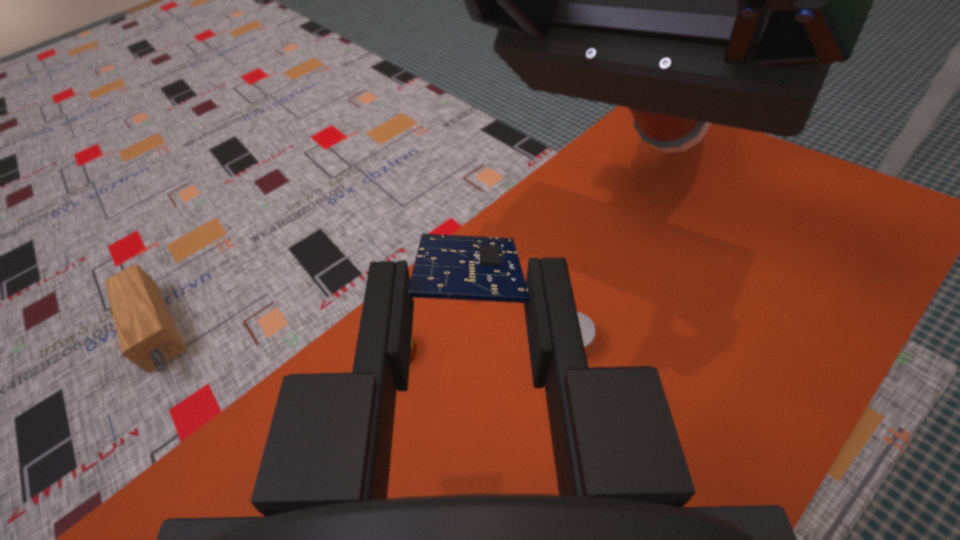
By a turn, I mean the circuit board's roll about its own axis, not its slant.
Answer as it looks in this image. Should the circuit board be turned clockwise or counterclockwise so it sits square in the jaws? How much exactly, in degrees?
4.6° counterclockwise
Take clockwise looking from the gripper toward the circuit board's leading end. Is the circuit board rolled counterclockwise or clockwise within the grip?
Clockwise
